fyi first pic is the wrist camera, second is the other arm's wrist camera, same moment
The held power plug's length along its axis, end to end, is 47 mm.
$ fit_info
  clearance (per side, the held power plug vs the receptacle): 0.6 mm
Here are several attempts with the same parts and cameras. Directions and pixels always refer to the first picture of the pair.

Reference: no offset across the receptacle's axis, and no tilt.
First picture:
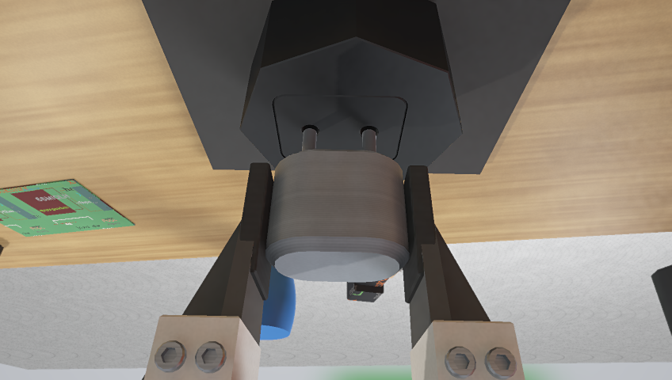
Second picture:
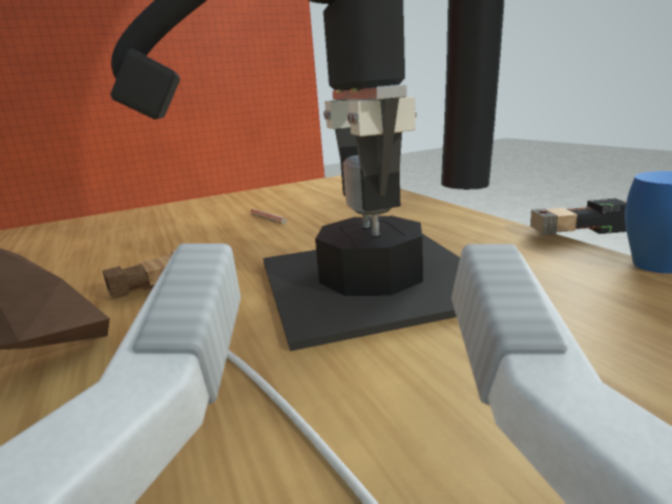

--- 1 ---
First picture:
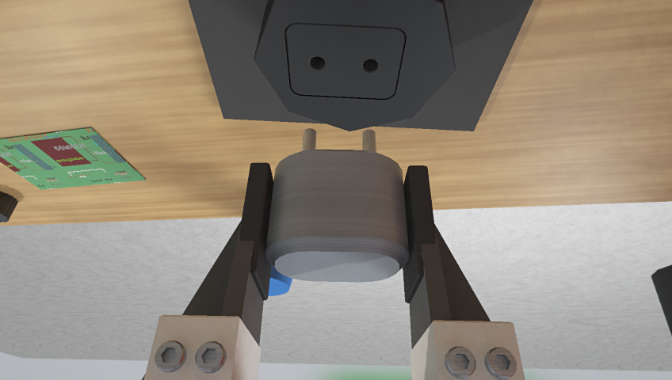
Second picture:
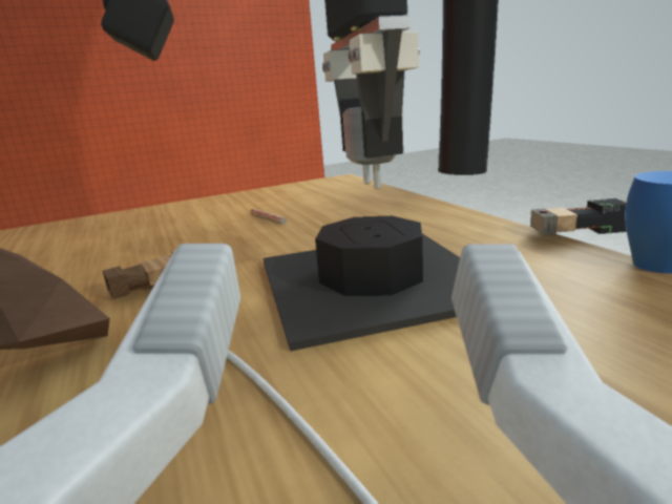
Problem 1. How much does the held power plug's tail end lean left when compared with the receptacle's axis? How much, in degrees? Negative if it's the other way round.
-1.6
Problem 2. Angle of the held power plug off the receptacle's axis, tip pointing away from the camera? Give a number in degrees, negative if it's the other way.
-0.2
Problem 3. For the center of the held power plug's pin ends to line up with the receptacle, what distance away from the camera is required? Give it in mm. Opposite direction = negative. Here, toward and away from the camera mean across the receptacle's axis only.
-2.4
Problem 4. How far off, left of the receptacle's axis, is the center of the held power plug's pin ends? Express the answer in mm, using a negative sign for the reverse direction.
0.3
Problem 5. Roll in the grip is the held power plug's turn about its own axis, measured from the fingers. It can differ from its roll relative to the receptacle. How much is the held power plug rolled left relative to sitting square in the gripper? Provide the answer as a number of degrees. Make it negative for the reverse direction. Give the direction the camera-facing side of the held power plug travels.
0.0
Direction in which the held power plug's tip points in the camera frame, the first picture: [0.02, -0.84, 0.54]
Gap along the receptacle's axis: 29.5 mm

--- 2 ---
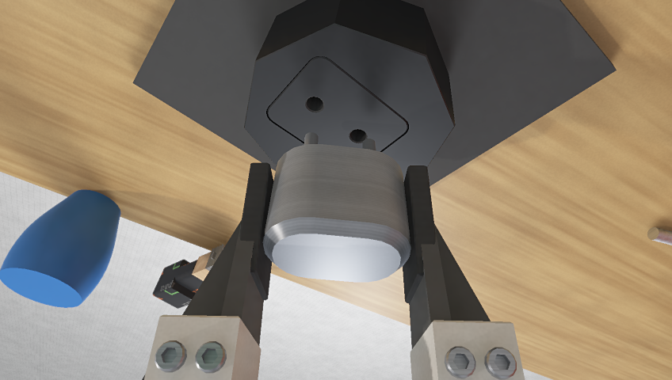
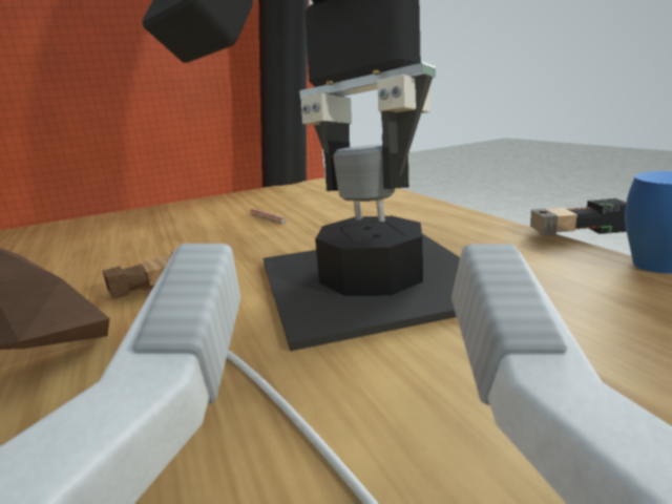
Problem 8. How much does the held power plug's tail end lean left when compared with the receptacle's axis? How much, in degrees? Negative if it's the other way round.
-4.9
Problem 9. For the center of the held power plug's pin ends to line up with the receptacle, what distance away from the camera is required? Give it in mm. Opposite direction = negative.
-2.3
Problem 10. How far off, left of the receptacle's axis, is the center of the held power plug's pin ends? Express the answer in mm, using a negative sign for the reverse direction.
-2.2
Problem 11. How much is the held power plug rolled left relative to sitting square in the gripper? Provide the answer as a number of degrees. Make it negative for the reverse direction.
-6.2
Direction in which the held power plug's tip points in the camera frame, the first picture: [0.03, -0.74, 0.67]
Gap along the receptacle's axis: 6.4 mm

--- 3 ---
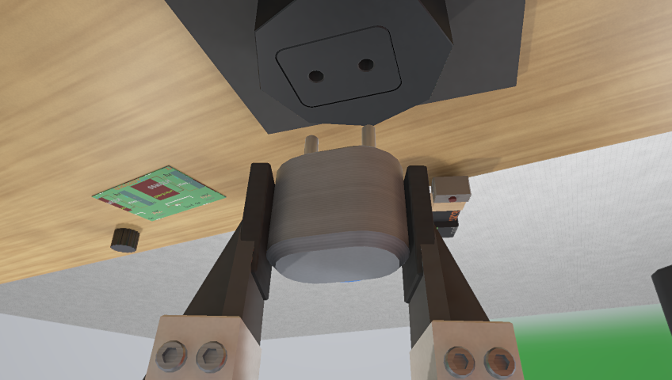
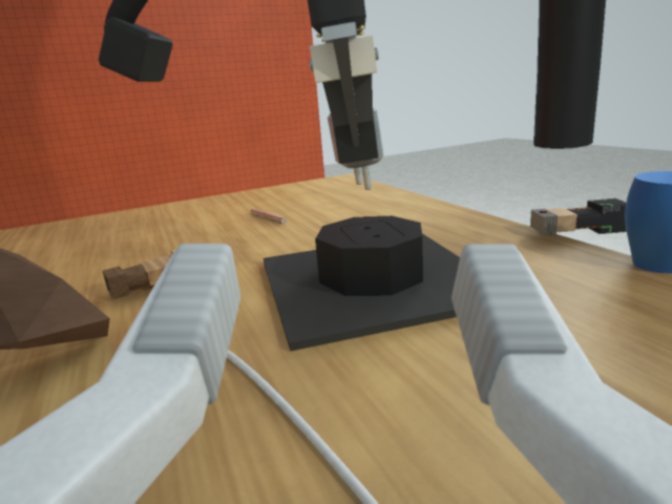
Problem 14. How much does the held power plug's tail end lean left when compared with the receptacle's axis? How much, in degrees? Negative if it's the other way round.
1.5
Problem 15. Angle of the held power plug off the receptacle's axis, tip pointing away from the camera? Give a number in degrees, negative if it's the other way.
6.4
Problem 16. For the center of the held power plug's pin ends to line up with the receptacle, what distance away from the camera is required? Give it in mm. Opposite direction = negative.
2.8
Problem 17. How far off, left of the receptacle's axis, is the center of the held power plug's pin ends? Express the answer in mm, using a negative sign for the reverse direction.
0.7
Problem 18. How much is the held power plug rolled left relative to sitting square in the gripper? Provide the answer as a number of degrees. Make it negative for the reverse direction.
16.6
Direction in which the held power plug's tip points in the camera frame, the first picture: [0.02, -0.83, 0.56]
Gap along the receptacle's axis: 29.6 mm

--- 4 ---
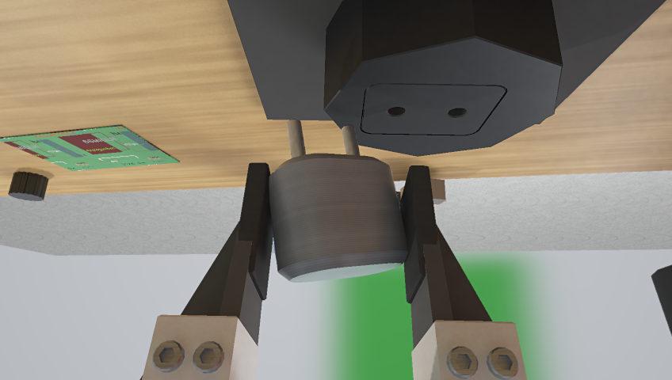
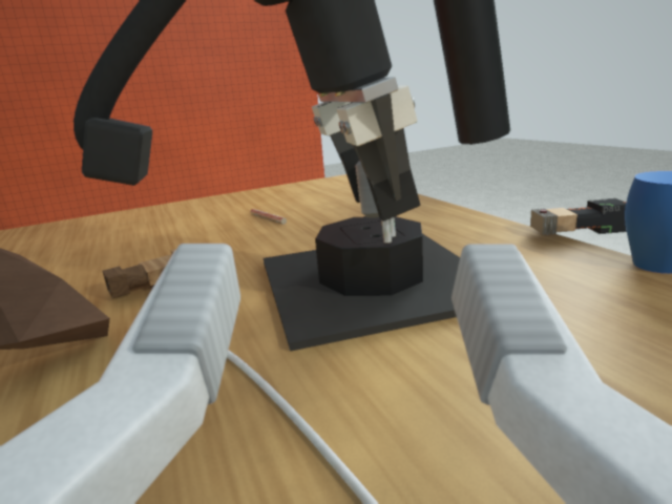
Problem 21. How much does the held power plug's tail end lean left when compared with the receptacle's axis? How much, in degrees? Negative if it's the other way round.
-10.5
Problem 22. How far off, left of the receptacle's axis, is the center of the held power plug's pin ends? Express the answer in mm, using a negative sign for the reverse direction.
32.8
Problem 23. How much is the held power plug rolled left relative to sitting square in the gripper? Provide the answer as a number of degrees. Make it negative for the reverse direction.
-27.7
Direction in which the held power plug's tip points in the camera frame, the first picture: [-0.16, -0.93, 0.32]
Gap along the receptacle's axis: 4.4 mm
